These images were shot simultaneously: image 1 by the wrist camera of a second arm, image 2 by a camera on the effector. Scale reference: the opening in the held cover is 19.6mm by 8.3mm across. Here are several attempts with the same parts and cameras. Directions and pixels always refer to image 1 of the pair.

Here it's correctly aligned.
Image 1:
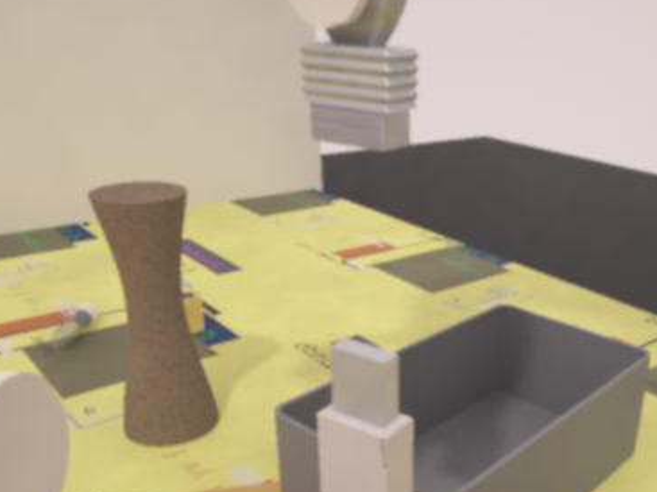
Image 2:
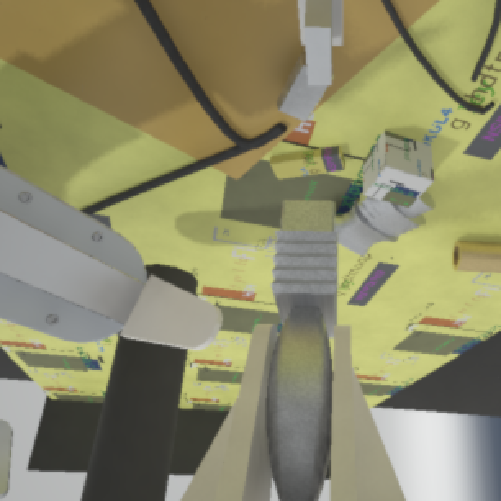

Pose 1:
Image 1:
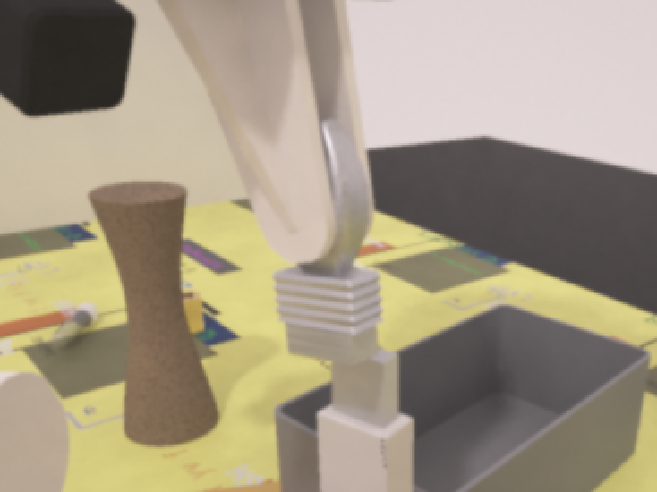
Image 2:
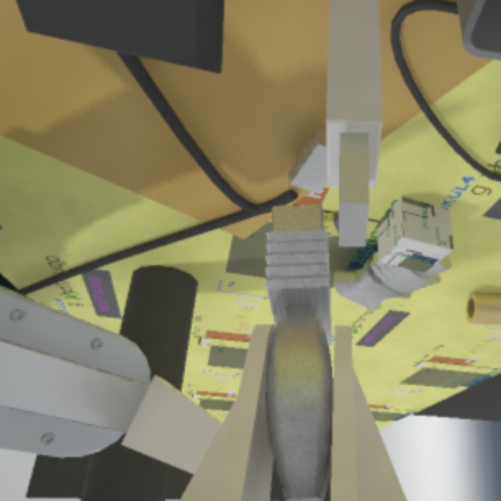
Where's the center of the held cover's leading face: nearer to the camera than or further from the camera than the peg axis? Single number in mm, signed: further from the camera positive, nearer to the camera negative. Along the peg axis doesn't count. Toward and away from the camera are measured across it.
-9
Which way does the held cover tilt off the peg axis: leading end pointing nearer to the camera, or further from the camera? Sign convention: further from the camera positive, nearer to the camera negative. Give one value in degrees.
-7
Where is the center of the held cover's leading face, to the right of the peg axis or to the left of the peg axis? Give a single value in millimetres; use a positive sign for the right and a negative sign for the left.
-8
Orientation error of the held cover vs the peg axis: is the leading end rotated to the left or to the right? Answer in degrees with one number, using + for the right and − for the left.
3
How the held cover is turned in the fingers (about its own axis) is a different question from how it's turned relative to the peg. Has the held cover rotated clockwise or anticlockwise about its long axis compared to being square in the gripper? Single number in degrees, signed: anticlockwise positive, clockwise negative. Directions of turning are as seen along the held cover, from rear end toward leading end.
0
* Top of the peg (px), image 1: [364, 350]
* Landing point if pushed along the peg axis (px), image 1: [333, 366]

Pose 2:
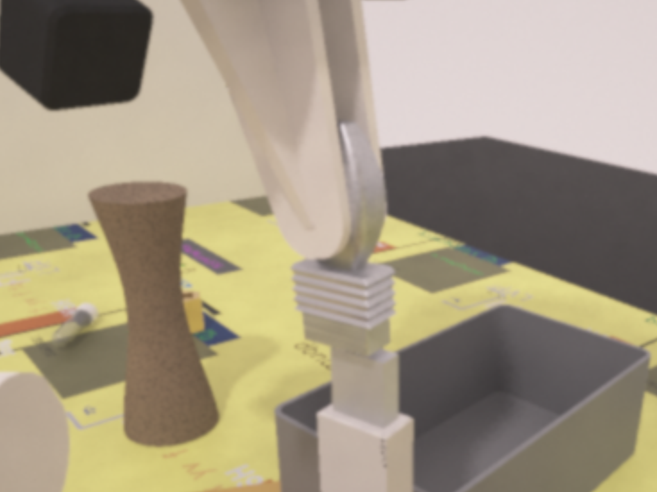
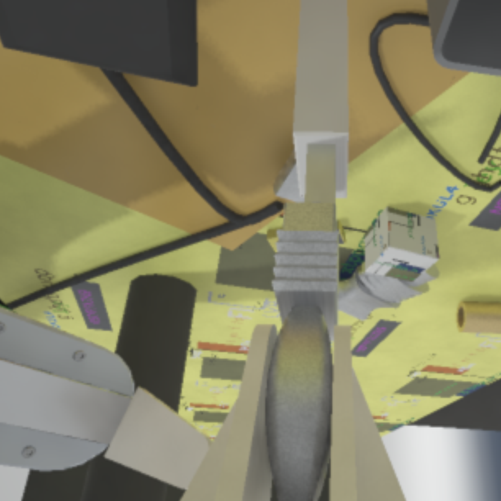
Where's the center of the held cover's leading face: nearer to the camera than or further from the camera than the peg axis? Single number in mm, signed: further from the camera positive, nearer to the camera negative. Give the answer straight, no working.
1
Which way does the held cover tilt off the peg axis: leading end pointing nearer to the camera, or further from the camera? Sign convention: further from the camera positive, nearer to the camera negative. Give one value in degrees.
-1
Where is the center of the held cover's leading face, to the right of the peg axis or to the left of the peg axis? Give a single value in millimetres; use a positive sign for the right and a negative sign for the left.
-4
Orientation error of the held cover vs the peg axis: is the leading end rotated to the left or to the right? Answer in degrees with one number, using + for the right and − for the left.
2
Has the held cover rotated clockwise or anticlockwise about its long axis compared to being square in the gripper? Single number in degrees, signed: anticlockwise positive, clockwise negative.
0
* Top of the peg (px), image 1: [364, 350]
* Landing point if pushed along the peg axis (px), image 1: [347, 348]

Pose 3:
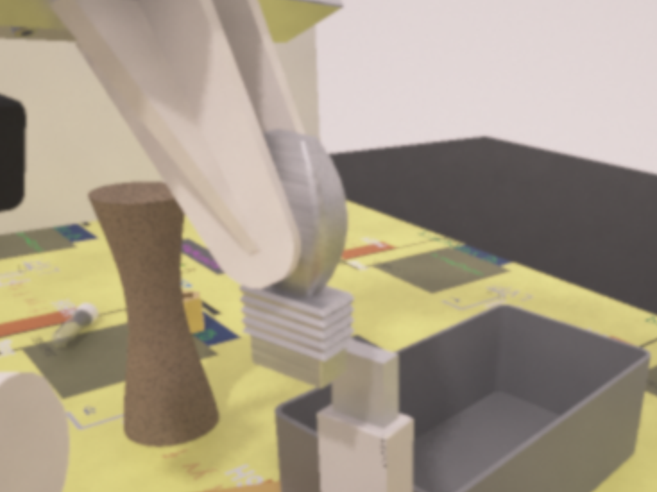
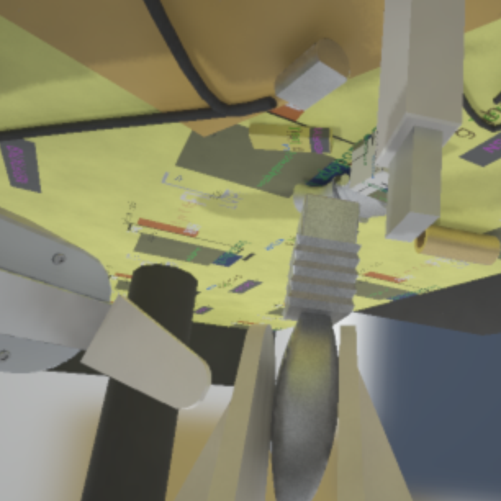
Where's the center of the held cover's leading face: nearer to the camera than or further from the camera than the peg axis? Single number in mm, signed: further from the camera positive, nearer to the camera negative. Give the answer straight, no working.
-13
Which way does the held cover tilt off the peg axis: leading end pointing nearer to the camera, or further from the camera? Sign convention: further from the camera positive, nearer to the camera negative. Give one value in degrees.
3
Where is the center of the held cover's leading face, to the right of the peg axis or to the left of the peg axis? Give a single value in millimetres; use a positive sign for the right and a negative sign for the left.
-17
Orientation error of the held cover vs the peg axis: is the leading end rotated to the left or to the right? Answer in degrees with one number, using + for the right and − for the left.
-1
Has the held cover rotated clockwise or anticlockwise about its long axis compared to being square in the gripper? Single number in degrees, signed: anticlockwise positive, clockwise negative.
-9
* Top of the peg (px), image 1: [364, 350]
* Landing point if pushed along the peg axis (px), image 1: [299, 374]

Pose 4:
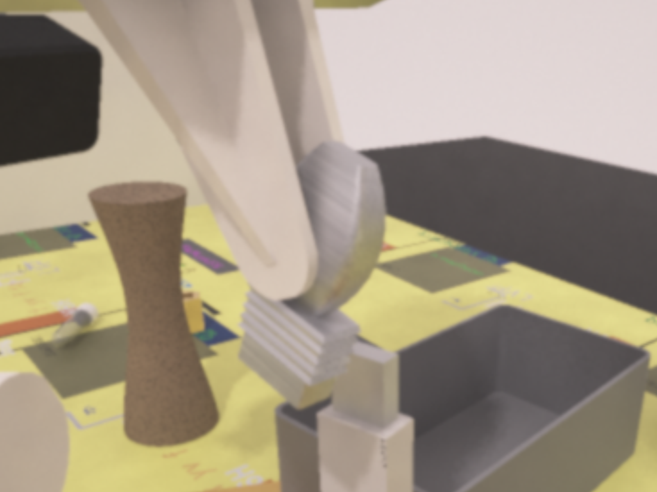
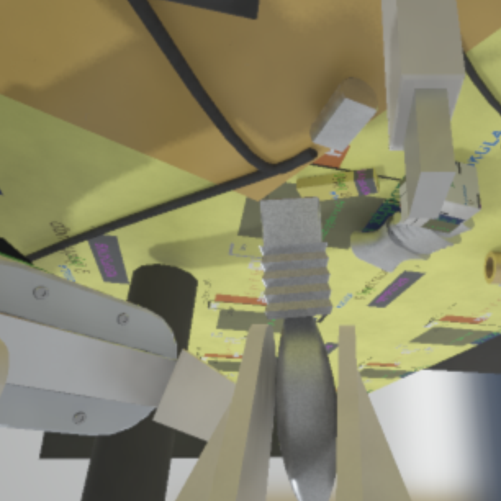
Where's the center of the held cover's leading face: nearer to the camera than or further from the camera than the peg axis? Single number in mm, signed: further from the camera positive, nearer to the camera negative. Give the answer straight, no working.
-21
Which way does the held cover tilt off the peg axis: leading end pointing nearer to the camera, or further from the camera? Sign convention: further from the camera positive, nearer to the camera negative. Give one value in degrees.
9
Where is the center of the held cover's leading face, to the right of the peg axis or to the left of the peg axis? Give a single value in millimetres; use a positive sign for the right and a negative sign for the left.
-21
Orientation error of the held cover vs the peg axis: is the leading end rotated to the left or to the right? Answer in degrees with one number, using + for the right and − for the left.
-17
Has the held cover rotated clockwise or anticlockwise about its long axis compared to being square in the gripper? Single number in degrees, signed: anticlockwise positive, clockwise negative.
-6
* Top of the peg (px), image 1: [364, 350]
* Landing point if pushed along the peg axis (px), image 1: [284, 391]
